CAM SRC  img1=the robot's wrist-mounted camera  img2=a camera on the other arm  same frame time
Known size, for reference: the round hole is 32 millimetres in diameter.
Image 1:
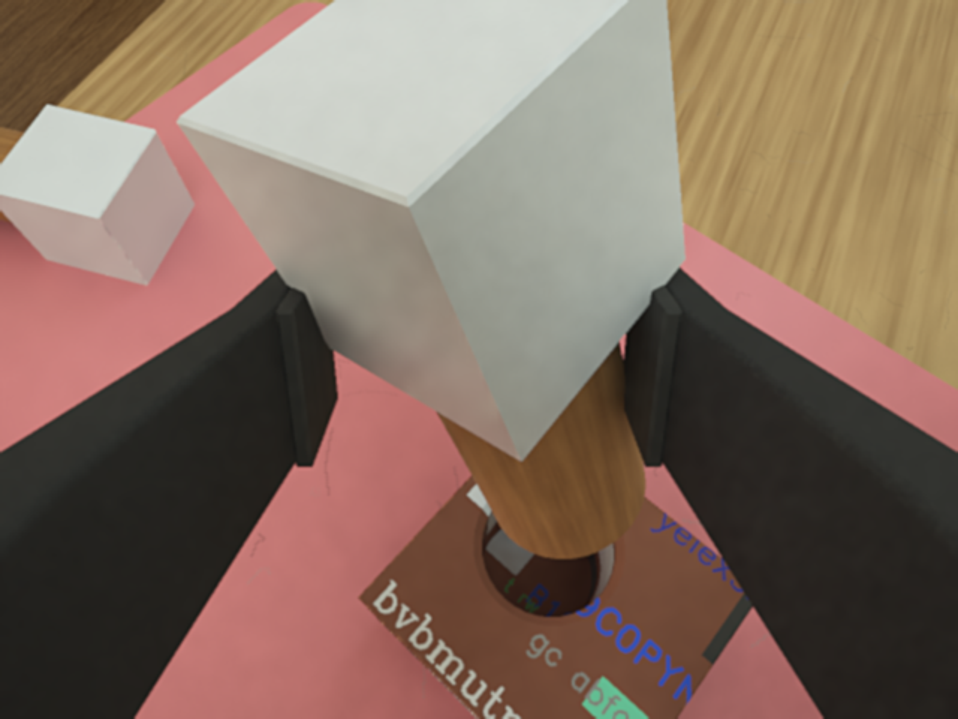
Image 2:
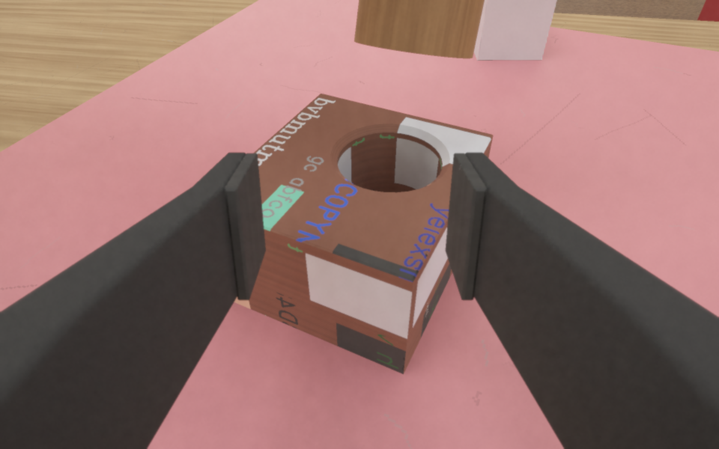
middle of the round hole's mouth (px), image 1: (549, 545)
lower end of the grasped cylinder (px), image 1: (566, 484)
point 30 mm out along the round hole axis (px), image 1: (564, 512)
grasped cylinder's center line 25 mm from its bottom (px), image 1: (540, 414)
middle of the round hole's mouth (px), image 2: (389, 155)
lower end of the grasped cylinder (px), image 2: (412, 49)
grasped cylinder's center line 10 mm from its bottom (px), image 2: (419, 7)
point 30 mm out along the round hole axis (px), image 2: (394, 60)
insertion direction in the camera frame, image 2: [0.01, 0.74, 0.67]
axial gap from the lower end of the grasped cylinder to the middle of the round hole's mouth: 32.6 mm
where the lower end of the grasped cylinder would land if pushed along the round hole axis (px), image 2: (405, 153)
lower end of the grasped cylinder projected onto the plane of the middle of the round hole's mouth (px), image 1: (549, 524)
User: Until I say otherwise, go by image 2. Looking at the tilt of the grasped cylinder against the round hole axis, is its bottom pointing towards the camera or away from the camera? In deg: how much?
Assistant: 20° towards
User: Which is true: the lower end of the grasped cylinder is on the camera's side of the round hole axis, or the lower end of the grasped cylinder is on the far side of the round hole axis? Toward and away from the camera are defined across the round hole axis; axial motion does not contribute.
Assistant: far side
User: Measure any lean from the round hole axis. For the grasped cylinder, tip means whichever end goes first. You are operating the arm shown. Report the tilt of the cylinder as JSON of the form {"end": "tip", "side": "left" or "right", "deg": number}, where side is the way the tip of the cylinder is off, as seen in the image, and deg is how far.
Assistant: {"end": "tip", "side": "left", "deg": 6}
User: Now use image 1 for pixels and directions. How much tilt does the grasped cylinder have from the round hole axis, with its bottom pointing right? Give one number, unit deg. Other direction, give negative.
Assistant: 16
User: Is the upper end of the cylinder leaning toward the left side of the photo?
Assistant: Yes
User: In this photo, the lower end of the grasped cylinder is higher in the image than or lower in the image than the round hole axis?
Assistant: higher
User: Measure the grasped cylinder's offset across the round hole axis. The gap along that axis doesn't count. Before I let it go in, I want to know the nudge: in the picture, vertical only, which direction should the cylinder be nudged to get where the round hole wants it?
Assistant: Down
